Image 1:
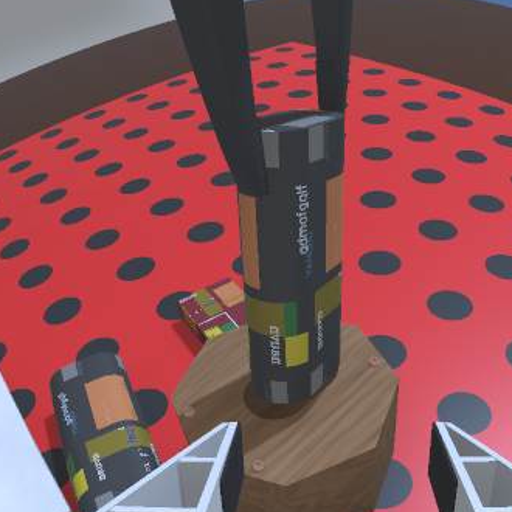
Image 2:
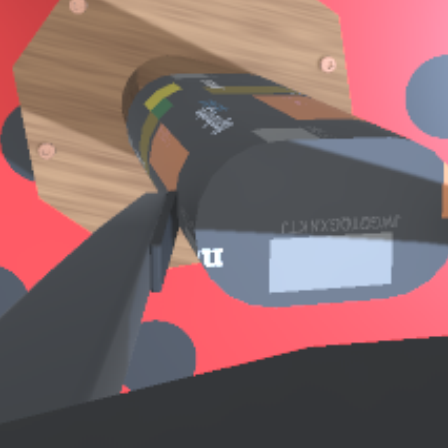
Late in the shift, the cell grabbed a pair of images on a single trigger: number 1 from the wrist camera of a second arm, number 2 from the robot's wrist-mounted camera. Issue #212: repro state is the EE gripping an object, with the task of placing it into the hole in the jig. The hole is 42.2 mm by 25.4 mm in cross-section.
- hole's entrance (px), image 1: [291, 381]
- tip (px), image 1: [297, 371]
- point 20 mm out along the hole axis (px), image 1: [286, 344]
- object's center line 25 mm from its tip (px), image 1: [295, 314]
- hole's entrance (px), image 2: [203, 111]
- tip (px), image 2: [210, 123]
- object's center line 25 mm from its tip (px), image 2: [231, 140]
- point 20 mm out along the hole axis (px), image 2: [202, 128]
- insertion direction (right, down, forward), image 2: [-0.05, -0.16, 0.99]
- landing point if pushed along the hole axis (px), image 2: [210, 119]
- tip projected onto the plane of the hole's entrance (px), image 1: [298, 379]
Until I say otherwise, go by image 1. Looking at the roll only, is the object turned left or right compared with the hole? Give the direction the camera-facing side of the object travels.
right
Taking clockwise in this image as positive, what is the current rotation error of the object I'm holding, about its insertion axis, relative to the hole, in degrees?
-12°
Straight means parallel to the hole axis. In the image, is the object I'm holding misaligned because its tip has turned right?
No
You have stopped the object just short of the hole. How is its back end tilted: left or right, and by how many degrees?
Right, 4°
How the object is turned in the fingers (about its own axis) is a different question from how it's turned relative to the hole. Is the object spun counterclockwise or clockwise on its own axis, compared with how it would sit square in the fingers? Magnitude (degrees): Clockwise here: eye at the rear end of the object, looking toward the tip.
clockwise, 1 degree
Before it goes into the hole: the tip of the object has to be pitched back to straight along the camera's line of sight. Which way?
Away from the lens
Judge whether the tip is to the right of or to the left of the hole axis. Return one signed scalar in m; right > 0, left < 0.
0.003
